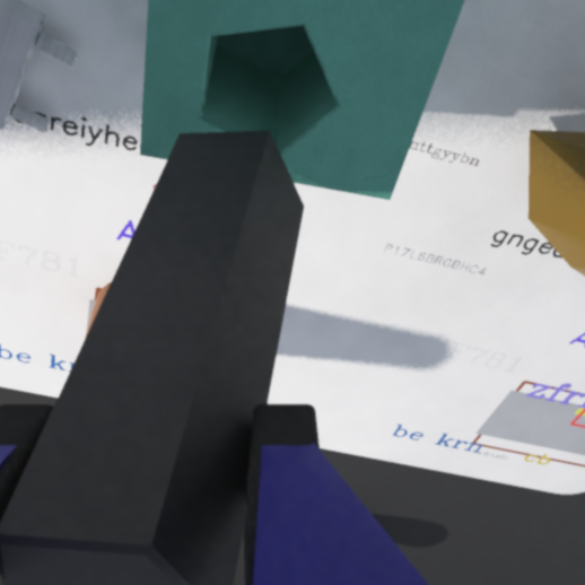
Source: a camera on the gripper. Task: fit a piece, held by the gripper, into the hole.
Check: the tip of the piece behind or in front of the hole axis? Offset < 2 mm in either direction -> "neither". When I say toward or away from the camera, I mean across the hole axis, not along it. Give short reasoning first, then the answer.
Leading end at [233, 185], hole at [265, 92]
Gap along the axis ≈ 21.9 mm
Pushed straight in, it lands at [240, 129]
Its miss has a component of 39.5 px away from the viewer
Scale that way ≈ 4.18 px/mm
Offset = 39.5 / 4.18 = 9.4 mm
Final answer: behind

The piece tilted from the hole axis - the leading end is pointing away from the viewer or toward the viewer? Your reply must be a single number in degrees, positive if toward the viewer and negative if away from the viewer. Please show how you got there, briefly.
If it were straight, the piece would be seen about 35° from end-on
It's seen about 34° from end-on
Its tail end leans 35 - 34 = 1° toward the viewer, so its leading end points away from the viewer
Final answer: -1

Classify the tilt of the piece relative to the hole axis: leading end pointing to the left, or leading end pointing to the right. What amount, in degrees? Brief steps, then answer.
Leading end at [233, 185]
50 mm back along its center line: [178, 357]
If it were straight, that would be at [210, 367]
The difference has a component of 32.3 px to the left
At about 6.35 px/mm, that's 32.3 / 6.35 = 5.1 mm
Its tail end leans asin(5.1 / 50) = 6° that way, so its leading end points to the right
Final answer: 6° right

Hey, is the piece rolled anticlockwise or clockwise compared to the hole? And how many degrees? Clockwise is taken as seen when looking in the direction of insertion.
1° clockwise

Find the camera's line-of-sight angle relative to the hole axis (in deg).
28

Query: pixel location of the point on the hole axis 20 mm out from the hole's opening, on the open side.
[260, 142]

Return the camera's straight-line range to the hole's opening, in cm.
16.6 cm
